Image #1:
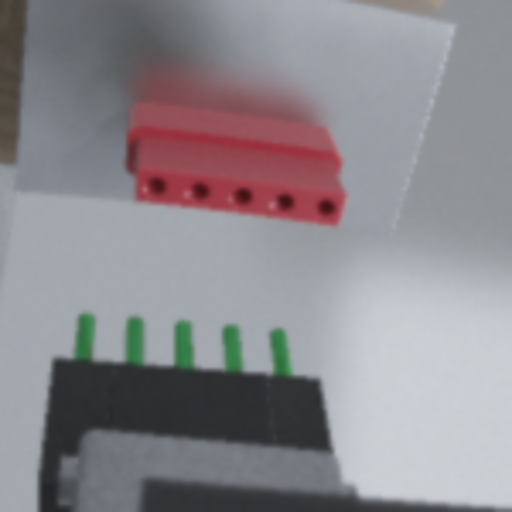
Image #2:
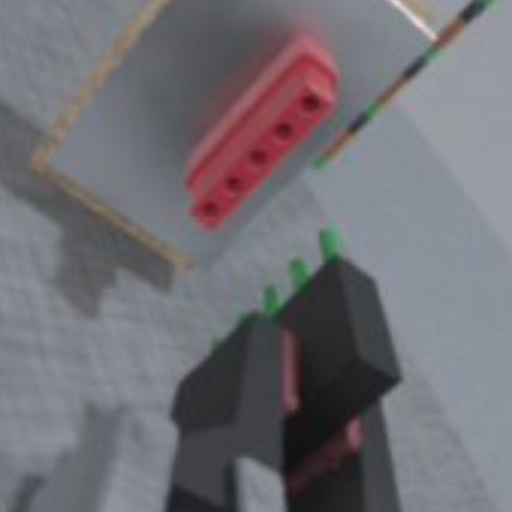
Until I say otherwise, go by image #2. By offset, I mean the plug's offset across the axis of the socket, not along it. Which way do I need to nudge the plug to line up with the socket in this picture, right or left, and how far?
Left, 2 mm
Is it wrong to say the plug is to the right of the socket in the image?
No
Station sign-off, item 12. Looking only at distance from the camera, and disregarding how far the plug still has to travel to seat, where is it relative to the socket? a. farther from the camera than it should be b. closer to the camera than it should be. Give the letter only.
a
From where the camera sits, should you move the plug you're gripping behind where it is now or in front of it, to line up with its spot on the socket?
In front
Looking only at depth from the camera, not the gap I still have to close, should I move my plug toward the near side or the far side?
Toward the near side.
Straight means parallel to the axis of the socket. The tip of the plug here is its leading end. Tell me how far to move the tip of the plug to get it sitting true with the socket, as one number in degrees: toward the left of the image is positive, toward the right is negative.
-3°
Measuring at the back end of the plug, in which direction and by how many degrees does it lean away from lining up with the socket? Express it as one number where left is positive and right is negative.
-3°
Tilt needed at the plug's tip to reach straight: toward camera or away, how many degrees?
Away, 3°
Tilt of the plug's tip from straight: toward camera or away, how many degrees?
Toward, 3°
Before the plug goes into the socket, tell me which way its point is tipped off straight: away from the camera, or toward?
Toward
